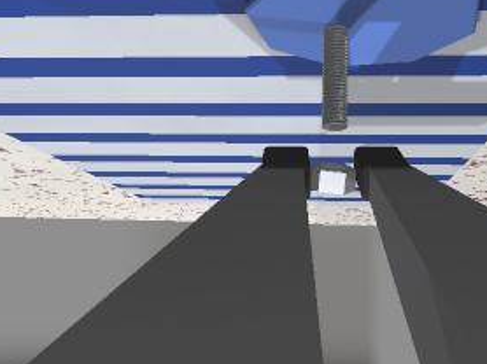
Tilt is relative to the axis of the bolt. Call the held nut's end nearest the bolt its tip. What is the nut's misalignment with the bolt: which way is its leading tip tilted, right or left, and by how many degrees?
Right, 6 degrees
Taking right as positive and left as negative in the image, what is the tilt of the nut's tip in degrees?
6°
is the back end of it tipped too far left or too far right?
left
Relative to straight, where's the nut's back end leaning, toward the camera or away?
It's leaning away from the camera.
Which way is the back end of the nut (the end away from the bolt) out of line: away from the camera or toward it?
Away from the camera
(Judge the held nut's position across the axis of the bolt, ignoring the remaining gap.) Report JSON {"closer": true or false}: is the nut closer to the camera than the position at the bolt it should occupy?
{"closer": false}
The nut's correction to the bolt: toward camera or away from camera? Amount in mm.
Toward camera, 3 mm.
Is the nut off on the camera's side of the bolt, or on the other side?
the other side
